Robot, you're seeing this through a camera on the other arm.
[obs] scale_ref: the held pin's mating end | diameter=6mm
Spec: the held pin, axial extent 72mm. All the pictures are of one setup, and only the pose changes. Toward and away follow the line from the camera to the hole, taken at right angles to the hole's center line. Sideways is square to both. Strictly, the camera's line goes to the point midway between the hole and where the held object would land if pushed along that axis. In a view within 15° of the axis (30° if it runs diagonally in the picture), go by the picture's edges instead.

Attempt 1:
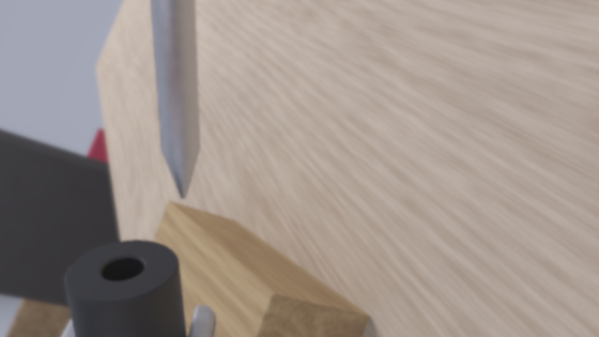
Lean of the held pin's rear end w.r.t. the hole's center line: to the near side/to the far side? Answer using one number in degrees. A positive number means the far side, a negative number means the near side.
-7
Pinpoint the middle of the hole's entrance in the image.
(122, 267)
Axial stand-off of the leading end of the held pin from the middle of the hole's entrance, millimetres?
11 mm

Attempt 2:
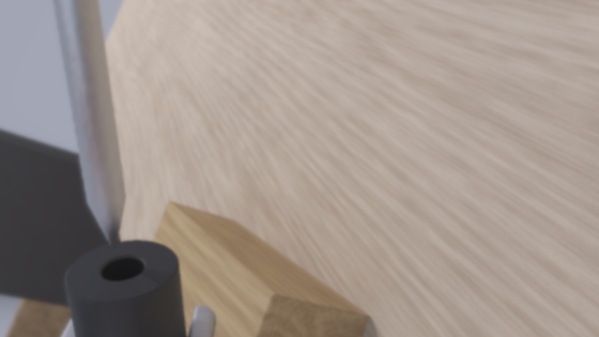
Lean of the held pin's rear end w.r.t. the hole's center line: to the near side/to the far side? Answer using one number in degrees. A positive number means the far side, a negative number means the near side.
0
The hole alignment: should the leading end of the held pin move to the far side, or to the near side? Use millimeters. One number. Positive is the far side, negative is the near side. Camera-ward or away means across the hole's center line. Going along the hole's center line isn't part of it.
-2
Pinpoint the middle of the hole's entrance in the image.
(122, 267)
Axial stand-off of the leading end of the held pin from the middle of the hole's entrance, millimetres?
3 mm

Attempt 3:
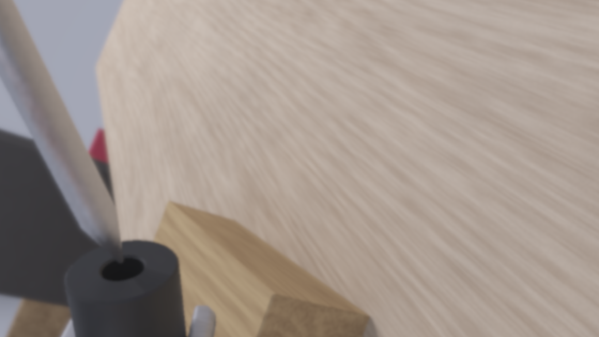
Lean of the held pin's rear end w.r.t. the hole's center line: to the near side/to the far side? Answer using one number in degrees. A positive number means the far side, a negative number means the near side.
0
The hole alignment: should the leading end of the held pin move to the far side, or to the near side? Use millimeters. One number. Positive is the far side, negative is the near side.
-2
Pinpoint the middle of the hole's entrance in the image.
(122, 267)
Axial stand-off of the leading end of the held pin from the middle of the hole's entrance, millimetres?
0 mm

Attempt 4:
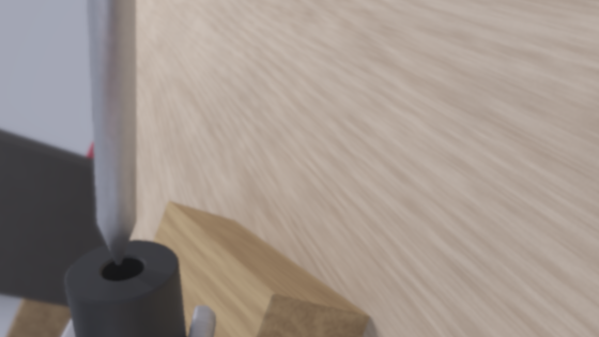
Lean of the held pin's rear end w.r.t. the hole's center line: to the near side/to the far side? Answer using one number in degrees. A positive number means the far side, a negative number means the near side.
-11
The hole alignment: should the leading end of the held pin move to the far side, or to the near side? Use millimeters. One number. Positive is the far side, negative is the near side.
-1
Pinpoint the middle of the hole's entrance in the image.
(122, 267)
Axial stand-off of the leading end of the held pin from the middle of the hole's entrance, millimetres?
0 mm

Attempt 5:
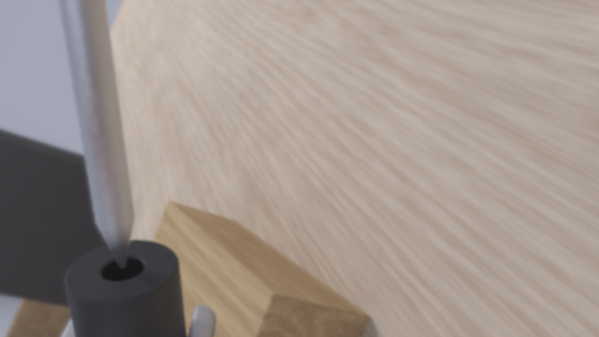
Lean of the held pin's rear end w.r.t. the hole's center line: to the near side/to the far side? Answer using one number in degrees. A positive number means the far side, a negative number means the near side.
0
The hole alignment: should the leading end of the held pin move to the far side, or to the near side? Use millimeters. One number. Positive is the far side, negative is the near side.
0
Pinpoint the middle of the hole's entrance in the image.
(122, 267)
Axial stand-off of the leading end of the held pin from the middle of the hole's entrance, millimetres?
0 mm

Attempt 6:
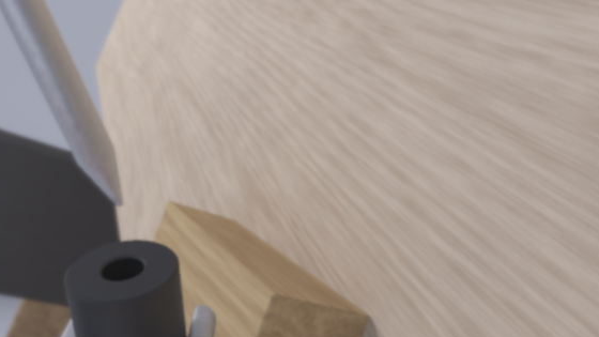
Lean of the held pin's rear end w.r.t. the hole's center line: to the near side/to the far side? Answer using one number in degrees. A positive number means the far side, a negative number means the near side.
10
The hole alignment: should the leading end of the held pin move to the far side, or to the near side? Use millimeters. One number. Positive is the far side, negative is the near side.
-1
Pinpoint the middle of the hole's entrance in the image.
(122, 267)
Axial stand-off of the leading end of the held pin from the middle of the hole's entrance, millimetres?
11 mm
